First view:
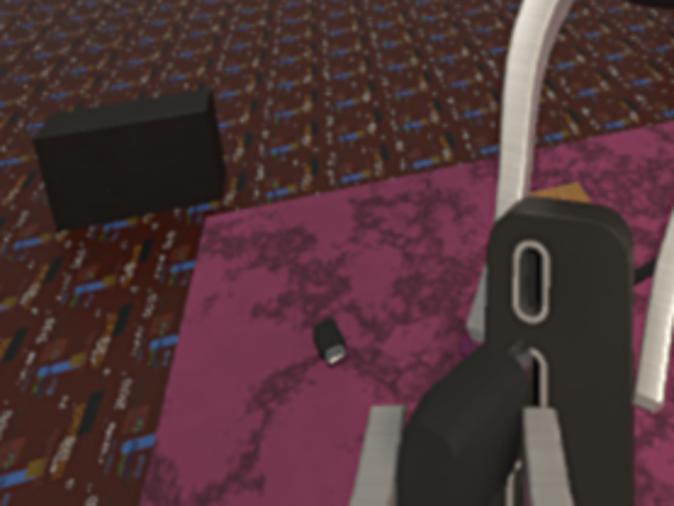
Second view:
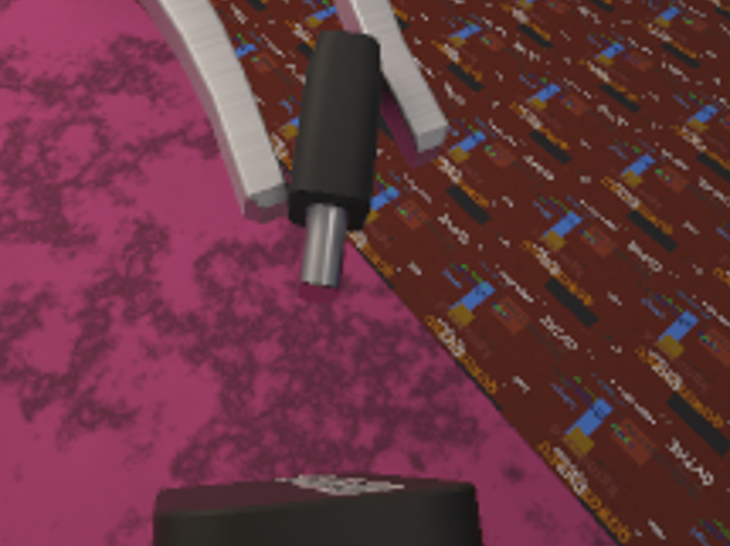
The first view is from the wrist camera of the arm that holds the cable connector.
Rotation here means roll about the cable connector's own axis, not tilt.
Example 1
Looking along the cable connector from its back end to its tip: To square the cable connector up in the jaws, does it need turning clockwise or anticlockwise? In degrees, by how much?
8° anticlockwise
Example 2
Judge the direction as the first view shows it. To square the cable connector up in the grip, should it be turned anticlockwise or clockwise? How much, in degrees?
8° anticlockwise
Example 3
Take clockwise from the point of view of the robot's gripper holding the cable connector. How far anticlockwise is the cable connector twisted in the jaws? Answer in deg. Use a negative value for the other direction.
-8
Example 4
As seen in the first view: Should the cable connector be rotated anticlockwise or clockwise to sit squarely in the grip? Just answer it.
anticlockwise
